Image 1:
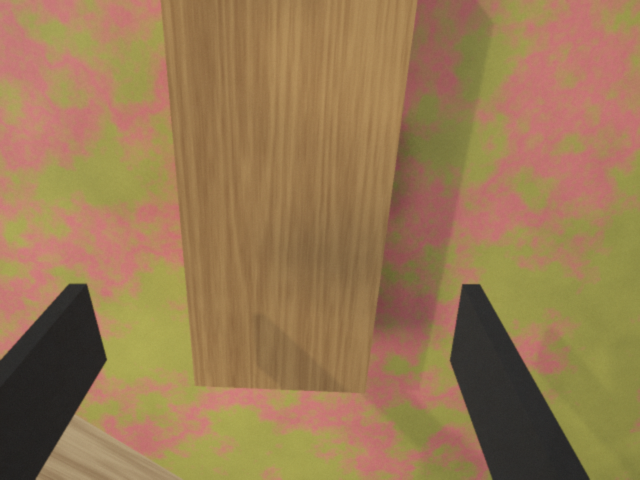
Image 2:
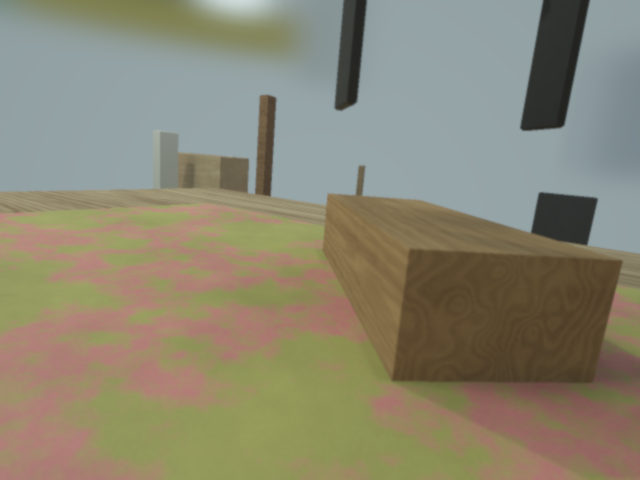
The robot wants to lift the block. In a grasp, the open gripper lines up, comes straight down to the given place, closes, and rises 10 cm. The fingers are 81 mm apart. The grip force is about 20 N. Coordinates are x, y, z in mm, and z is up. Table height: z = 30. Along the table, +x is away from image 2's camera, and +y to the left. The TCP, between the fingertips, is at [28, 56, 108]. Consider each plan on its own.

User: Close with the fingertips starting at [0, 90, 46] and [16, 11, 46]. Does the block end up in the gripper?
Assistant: Yes.

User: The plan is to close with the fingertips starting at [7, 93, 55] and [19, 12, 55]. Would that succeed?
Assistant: Yes

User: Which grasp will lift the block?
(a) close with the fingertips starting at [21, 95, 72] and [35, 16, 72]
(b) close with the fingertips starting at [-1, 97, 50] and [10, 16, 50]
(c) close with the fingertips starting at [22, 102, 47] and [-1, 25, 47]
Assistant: (b)
